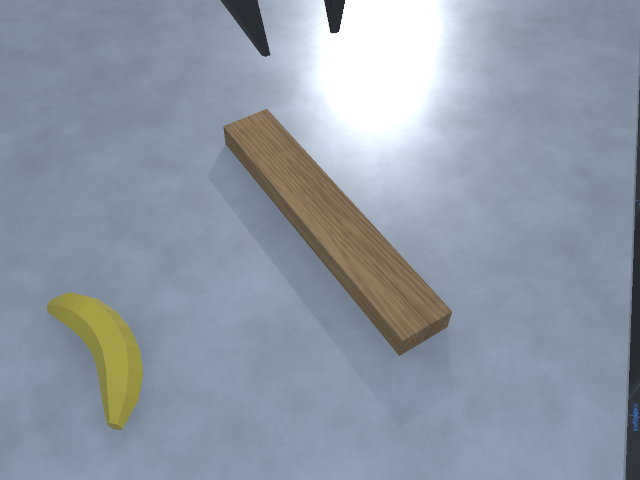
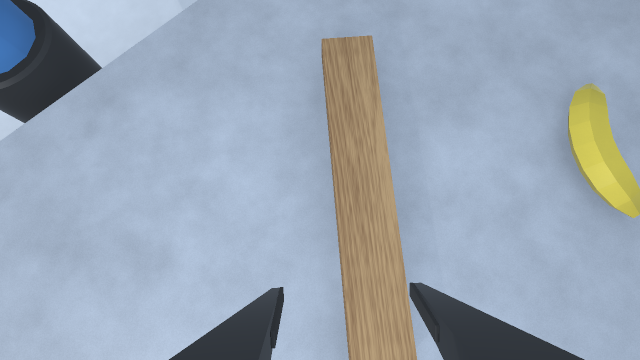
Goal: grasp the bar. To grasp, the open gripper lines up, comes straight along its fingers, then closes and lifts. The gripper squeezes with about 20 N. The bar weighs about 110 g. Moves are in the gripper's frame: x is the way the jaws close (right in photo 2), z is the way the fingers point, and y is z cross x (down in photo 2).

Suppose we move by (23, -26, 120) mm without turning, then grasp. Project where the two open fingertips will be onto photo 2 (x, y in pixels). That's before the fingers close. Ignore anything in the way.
(328, 182) and (398, 180)

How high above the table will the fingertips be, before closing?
11 mm

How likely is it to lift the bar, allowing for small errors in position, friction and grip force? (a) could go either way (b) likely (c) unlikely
b
